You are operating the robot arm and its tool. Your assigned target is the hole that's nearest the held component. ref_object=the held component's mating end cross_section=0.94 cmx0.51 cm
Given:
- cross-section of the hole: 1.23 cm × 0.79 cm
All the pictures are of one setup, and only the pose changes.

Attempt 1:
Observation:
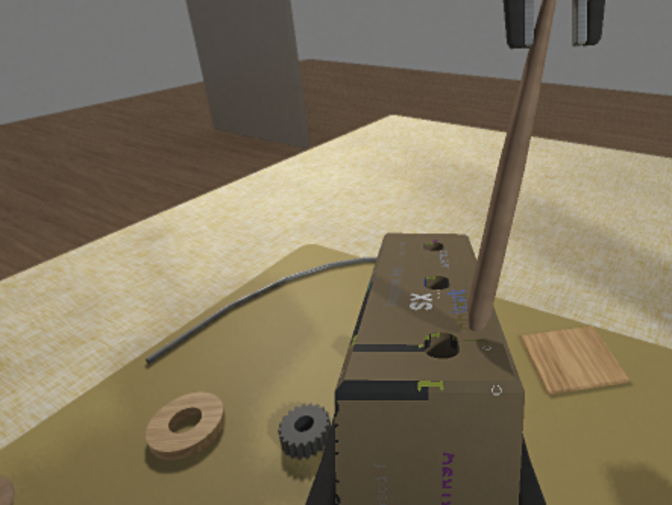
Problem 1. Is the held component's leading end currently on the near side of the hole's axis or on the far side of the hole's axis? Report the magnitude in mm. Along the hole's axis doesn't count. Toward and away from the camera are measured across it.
3.9 mm to the far side
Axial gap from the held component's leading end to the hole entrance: 2.9 mm

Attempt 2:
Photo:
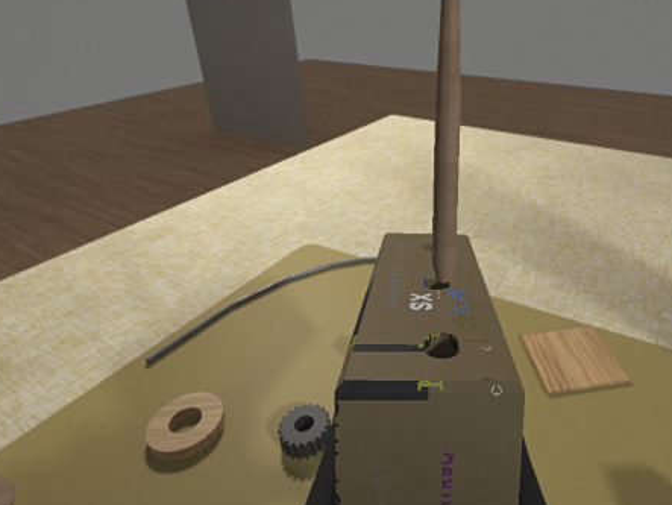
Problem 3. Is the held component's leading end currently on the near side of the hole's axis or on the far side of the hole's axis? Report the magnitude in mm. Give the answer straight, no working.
0.0 mm
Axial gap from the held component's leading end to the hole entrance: 15.7 mm

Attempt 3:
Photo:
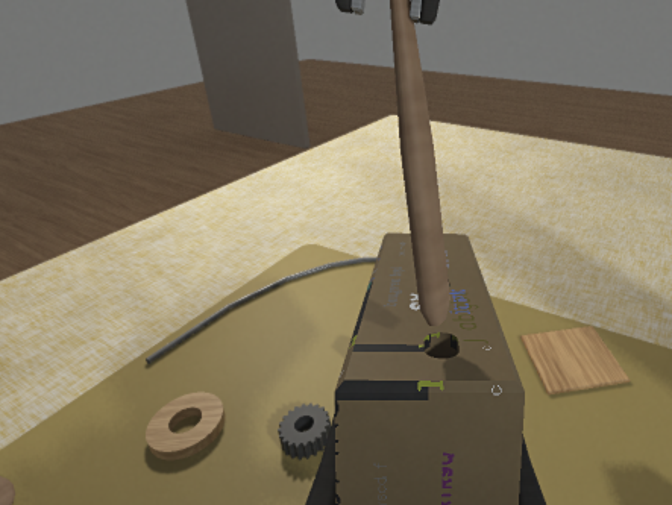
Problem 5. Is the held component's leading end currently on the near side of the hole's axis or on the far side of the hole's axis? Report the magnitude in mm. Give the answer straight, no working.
1.1 mm to the near side
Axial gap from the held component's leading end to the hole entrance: 6.3 mm

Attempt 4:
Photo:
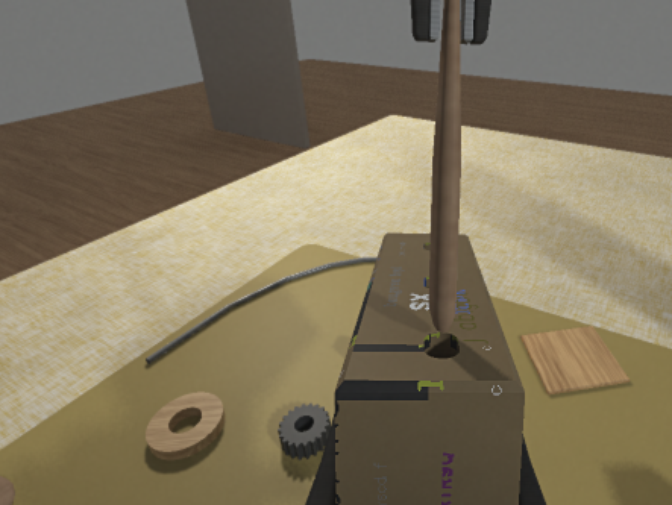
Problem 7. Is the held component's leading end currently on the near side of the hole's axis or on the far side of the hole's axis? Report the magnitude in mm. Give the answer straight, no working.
4.1 mm to the far side
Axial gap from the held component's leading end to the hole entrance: 2.4 mm

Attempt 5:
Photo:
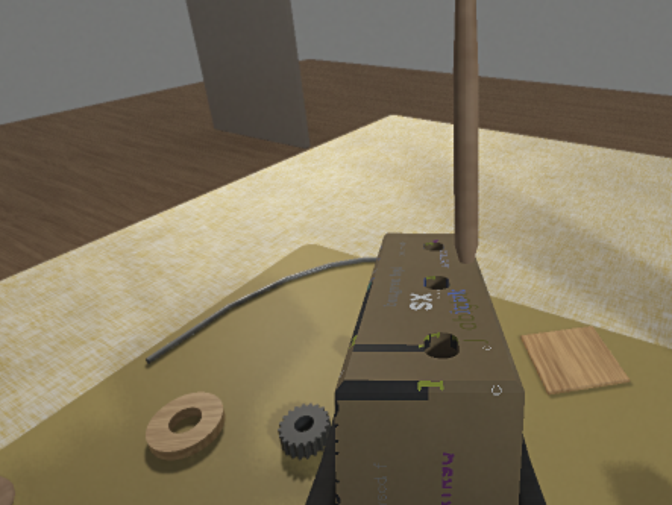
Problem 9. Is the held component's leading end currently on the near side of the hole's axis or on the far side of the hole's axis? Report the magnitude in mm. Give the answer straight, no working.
0.3 mm to the far side
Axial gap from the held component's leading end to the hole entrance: 20.1 mm

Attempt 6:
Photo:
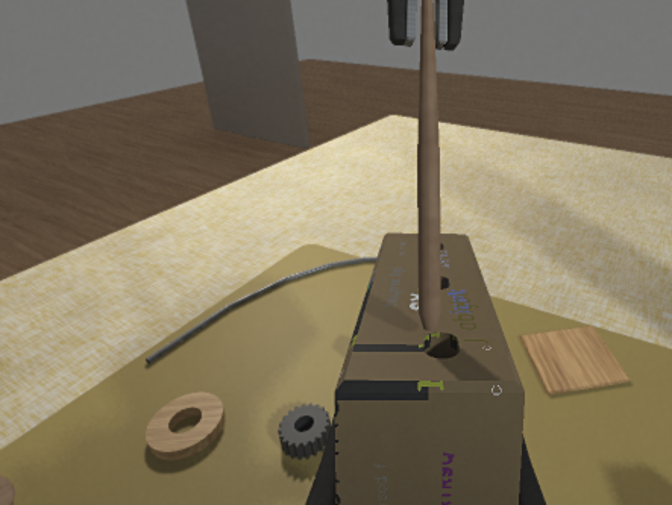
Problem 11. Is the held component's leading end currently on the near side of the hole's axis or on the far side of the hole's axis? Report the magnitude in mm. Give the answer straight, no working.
3.8 mm to the far side
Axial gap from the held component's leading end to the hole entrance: 2.6 mm

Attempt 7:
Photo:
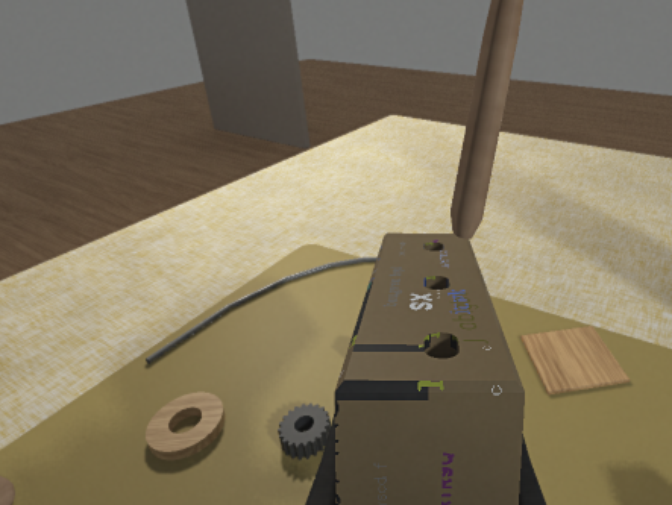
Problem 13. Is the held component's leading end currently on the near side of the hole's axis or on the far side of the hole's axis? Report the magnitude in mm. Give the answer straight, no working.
9.4 mm to the near side
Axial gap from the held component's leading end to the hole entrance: 28.0 mm

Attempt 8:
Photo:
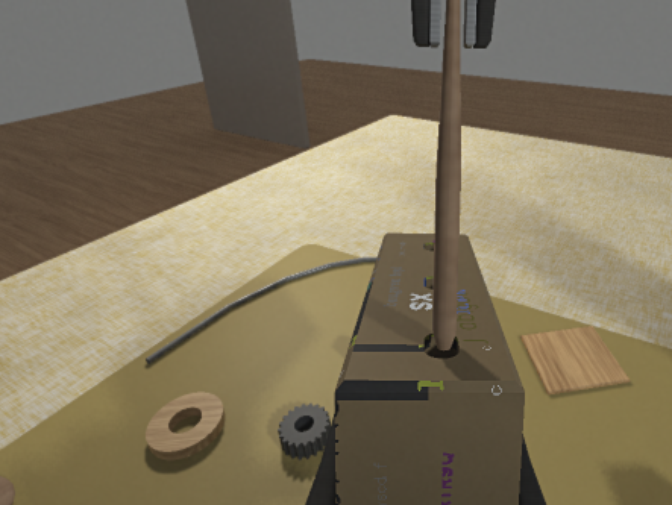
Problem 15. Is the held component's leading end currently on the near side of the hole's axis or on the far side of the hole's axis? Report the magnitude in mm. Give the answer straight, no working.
1.2 mm to the near side
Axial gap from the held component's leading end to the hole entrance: 0.7 mm
